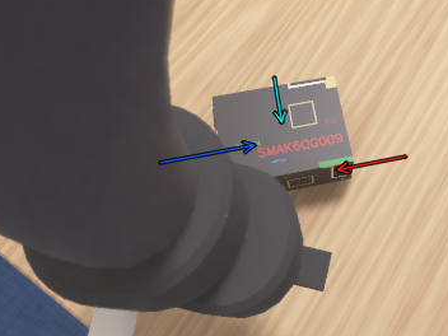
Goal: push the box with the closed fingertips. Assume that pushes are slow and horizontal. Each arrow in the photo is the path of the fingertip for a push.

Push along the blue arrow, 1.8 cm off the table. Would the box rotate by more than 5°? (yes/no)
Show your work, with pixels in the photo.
The push goes from (160, 162) to (254, 145).
In the photo, it goes mostly right.
The center of mass is at (283, 138).
The push's line passes through the center of mass.
Pushing right, through the center of mass, slides it with almost no turn.
Answer: no
